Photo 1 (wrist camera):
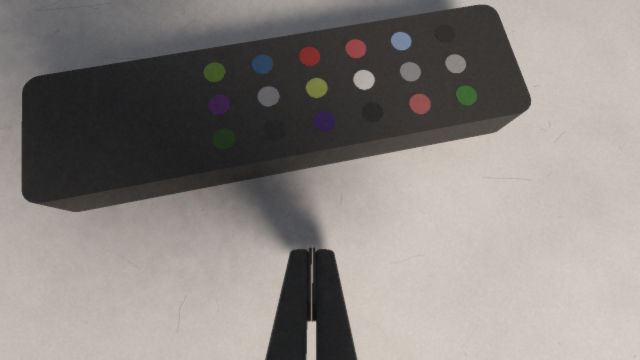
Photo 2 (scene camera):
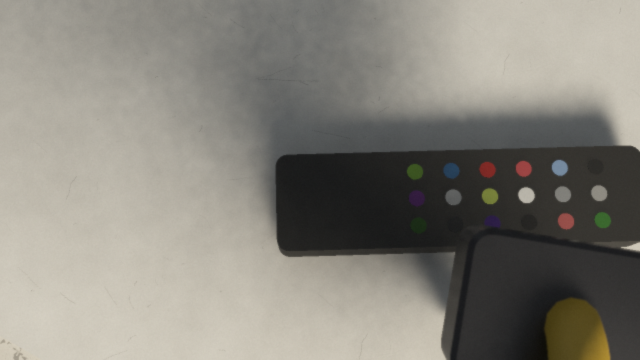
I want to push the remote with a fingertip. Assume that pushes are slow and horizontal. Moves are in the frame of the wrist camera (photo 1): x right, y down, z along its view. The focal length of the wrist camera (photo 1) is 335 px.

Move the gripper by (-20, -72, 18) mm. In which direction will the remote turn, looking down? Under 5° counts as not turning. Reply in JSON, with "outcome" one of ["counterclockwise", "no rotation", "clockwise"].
{"outcome": "clockwise"}
